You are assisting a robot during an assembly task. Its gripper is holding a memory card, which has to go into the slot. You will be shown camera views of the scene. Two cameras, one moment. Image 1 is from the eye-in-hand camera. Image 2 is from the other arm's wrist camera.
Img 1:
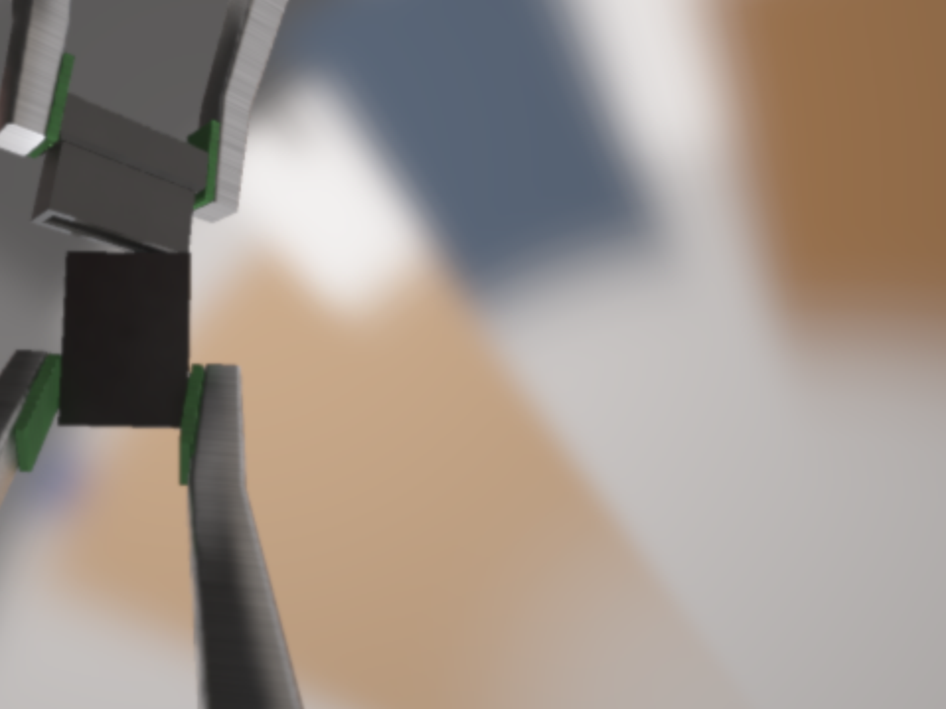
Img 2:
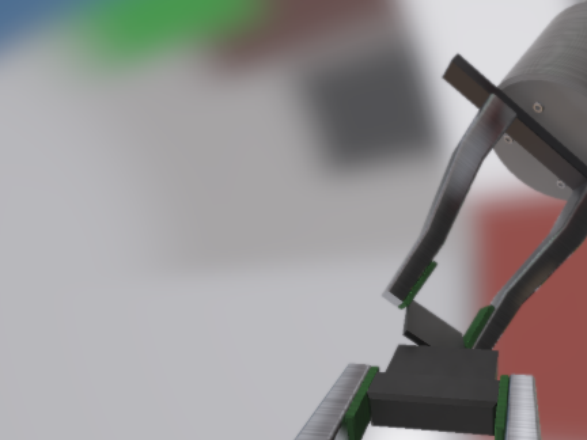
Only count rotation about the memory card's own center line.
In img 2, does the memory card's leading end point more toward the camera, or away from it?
Toward
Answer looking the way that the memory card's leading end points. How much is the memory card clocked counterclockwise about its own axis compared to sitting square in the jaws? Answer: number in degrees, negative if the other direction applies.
-1
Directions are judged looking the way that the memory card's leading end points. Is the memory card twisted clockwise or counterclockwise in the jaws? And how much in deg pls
1° clockwise
